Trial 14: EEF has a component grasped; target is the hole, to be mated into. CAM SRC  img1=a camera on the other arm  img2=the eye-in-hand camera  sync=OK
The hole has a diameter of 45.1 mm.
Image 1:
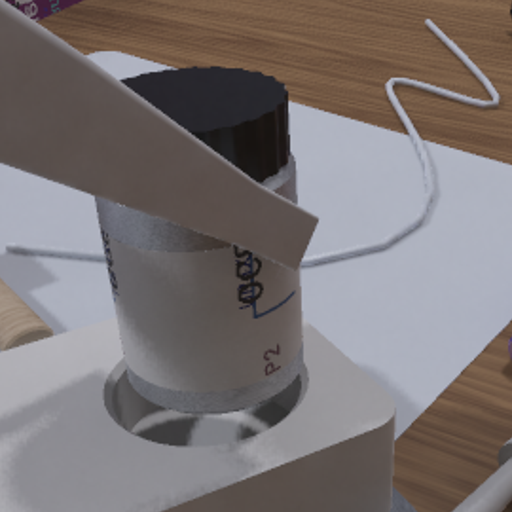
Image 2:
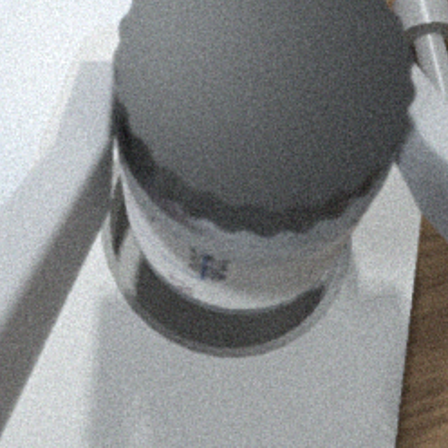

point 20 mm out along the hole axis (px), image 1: (197, 308)
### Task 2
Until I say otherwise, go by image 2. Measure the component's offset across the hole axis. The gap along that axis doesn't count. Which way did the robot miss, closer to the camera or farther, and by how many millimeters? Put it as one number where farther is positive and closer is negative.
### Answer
+3 mm
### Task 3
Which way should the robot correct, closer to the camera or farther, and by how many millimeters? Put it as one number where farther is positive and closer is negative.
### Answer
-3 mm
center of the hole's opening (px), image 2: (225, 216)
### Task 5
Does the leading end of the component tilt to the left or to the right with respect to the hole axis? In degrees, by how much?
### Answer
0 deg
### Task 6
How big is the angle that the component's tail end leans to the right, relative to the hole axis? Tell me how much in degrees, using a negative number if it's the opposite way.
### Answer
0
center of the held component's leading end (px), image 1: (216, 366)
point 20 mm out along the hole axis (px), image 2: (231, 183)
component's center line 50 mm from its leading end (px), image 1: (192, 158)
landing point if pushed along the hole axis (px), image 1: (217, 380)
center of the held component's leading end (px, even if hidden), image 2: (234, 198)
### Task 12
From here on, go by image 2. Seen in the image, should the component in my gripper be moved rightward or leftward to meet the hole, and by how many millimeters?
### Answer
Leftward, 1 mm
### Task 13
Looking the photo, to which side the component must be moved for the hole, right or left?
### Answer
Left
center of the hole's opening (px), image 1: (206, 381)
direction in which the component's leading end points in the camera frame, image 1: [0.05, 0.78, 0.62]
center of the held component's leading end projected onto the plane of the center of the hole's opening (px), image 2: (232, 204)
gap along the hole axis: 4 mm
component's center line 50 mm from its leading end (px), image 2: (255, 94)
